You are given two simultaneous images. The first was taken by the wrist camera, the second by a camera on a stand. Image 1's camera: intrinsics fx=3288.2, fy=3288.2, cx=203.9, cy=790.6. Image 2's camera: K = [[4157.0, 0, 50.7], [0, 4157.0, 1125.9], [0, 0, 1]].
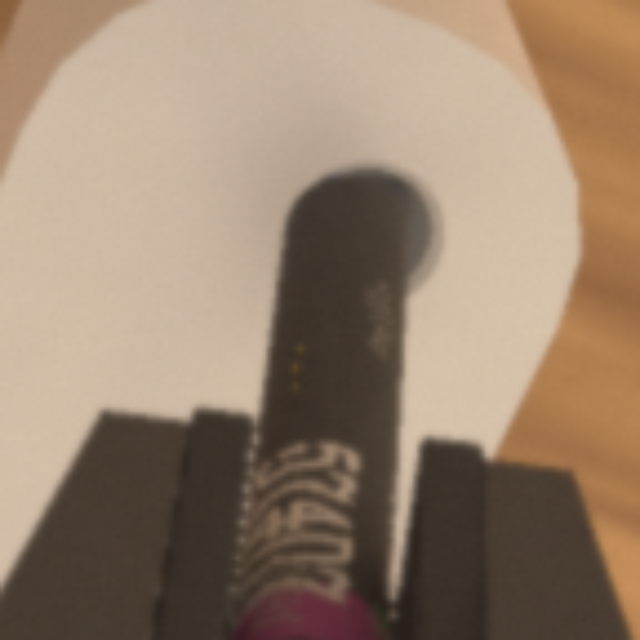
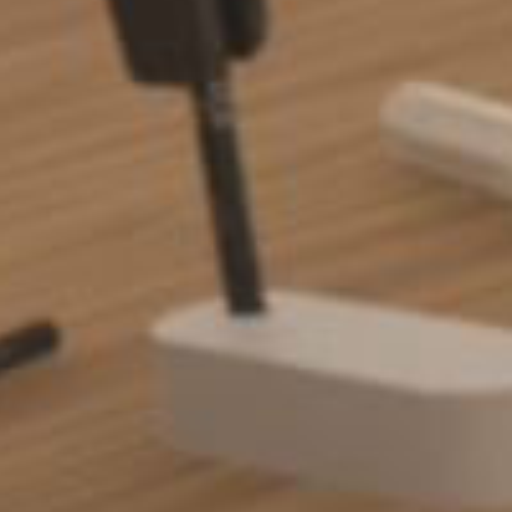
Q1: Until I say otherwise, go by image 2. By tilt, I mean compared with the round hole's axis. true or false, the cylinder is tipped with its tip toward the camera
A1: false
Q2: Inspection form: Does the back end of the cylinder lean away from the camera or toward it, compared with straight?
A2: The back end leans 6° toward the camera.
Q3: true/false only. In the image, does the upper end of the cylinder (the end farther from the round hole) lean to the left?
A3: true
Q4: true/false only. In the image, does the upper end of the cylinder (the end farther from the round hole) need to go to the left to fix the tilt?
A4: false
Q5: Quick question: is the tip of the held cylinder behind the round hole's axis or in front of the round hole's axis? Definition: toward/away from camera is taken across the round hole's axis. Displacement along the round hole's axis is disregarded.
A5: in front
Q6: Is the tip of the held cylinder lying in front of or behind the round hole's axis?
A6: in front
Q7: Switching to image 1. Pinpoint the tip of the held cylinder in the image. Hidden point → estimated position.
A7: (346, 235)
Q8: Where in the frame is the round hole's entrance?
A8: (366, 237)
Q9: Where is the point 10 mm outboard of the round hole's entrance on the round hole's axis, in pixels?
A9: (390, 335)
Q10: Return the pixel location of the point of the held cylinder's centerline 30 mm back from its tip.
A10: (316, 558)
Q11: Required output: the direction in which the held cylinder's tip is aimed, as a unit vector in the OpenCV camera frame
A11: [0.07, -0.52, 0.85]
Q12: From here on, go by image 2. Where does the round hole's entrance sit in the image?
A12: (251, 311)
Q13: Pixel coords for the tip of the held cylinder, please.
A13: (246, 309)
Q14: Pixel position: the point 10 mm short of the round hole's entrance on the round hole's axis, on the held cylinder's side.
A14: (245, 238)
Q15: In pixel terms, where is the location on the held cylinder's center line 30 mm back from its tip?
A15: (209, 94)
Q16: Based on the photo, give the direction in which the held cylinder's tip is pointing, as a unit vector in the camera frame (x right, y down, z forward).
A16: [0.18, 0.83, 0.52]
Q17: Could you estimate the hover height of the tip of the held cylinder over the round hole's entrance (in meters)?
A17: 0.000 m
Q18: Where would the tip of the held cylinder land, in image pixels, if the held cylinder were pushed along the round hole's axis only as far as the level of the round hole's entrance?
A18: (246, 313)
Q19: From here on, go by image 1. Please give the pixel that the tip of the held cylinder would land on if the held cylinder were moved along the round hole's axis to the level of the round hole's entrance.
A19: (345, 231)
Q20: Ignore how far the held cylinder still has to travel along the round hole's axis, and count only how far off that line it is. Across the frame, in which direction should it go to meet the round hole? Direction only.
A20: right
